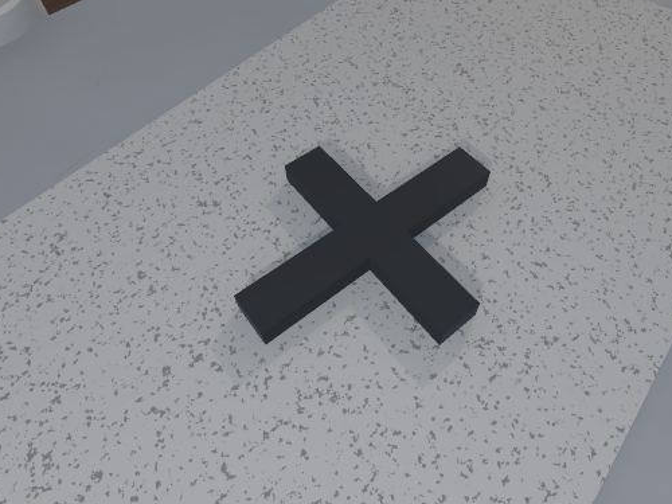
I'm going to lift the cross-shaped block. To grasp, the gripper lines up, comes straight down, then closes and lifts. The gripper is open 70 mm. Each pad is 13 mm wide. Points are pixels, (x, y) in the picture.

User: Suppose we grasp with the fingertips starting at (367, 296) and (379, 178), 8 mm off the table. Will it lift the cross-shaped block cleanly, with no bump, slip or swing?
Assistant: Yes
